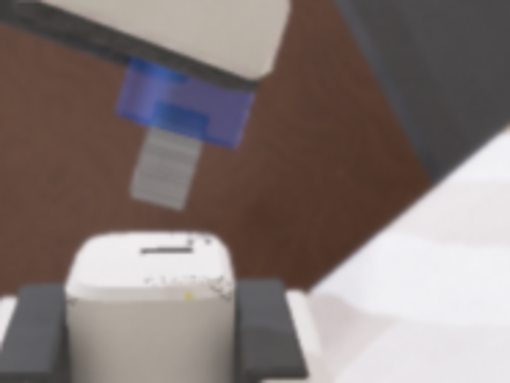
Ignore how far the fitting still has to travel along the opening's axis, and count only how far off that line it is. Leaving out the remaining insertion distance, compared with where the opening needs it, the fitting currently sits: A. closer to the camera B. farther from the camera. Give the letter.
A

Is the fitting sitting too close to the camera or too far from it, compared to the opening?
Too close

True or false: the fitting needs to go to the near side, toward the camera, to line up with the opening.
False

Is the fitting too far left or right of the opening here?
left

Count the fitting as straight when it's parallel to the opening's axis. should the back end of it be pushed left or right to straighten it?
left

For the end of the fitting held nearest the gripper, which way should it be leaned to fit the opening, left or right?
left

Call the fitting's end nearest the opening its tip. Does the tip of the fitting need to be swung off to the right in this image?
Yes.
